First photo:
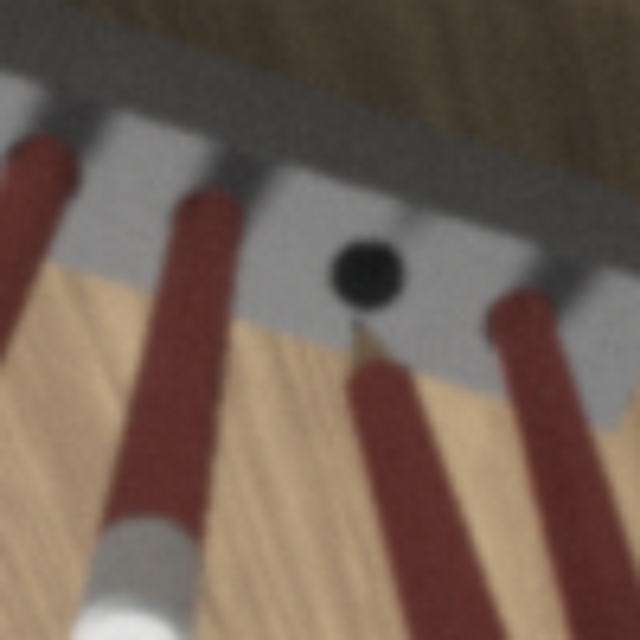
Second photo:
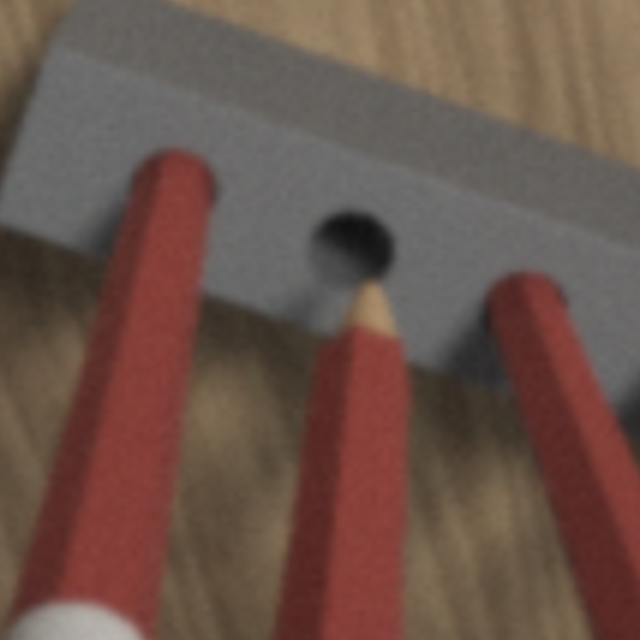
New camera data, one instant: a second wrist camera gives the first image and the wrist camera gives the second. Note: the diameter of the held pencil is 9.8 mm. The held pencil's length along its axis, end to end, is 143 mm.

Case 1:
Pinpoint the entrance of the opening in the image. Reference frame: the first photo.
x=367, y=275
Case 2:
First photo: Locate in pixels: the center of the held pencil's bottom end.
x=357, y=321
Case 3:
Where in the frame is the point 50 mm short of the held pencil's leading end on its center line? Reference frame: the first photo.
x=412, y=498
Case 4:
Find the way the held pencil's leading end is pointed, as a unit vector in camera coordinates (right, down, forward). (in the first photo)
[-0.12, -0.49, 0.86]
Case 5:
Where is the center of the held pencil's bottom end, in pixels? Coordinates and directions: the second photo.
x=371, y=273
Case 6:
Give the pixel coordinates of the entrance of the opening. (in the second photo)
x=351, y=251
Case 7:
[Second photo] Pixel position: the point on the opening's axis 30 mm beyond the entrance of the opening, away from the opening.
x=364, y=361
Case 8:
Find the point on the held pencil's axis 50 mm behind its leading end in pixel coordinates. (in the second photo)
x=349, y=518
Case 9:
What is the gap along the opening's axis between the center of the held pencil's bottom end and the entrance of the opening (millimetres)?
11.4 mm
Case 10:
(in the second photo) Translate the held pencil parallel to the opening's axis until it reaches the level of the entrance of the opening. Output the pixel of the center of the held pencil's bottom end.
x=366, y=237
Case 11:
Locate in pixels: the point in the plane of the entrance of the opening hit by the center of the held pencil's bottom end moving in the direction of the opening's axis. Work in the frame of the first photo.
x=355, y=289
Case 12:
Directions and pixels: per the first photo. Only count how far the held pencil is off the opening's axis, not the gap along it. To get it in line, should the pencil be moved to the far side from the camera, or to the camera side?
To the camera side, 1.8 mm.
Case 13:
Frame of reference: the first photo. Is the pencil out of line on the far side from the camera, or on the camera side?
On the far side from the camera, 1.8 mm.
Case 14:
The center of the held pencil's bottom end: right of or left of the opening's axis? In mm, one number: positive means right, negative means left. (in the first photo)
-1.8
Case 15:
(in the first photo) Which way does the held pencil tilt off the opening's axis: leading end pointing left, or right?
Left
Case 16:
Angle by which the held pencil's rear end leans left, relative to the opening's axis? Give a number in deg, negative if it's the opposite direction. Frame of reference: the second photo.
5.4
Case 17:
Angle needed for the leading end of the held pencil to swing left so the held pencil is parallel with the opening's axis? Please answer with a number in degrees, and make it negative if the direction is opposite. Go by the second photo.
5.4
